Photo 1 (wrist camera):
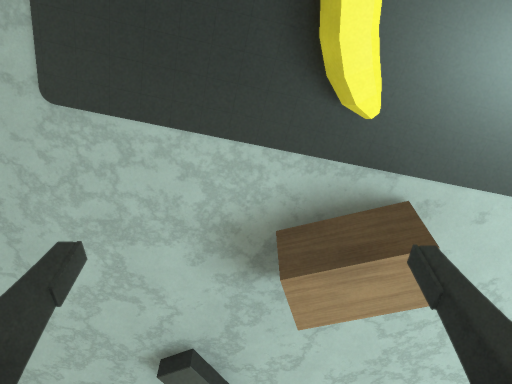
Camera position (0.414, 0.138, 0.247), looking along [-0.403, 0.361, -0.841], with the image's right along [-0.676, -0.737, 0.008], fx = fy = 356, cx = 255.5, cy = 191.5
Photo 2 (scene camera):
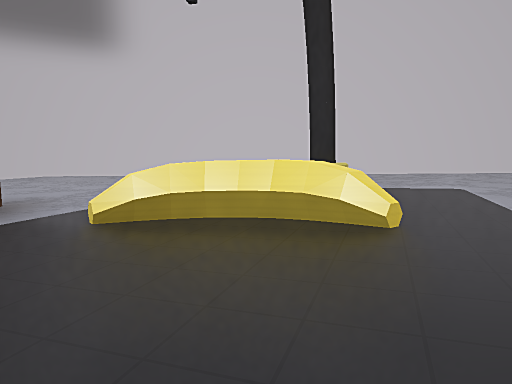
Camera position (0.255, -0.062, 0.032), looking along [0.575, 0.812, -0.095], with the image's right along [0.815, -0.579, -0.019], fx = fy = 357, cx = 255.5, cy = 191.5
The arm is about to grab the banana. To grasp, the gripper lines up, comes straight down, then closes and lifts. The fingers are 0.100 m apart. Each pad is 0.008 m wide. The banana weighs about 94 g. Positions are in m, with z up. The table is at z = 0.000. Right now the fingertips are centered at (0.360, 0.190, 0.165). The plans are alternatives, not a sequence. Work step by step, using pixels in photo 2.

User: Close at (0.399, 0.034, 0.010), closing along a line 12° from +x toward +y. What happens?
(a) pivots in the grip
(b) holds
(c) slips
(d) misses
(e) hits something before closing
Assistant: Open fingertips: (336, 218) and (428, 193)
Their height above the table: 0.010 m
Way in: clear.
The fingers overlap it by 0.005 m from their tips.
They meet a corner or a slope.
That's too steep for friction to hold.
Answer: c

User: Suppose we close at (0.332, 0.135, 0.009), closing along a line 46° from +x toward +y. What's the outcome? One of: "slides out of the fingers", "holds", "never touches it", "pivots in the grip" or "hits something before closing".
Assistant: Open fingertips: (125, 212) and (195, 191)
Their height above the table: 0.009 m
Way in: clear.
The fingers overlap it by 0.021 m from their tips.
Width at the pads: 0.036 m
Once gripped, the pads press on it about 15° from head-on.
Weight: about 94 g
Center of mass: (241, 190), 0.043 m horizontally from the middle of where it's gripped
The pads can hold that.
Answer: holds

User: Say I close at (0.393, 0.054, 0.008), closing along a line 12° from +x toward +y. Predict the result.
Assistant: Open fingertips: (286, 219) and (390, 195)
Their height above the table: 0.008 m
Way in: clear.
The fingers overlap it by 0.018 m from their tips.
Width at the pads: 0.029 m
Once gripped, the pads press on it about 5° from head-on.
Weight: about 94 g
Center of mass: (241, 190), 0.059 m horizontally from the middle of where it's gripped
The pads can hold that.
Answer: It's held firmly, and lifts cleanly.
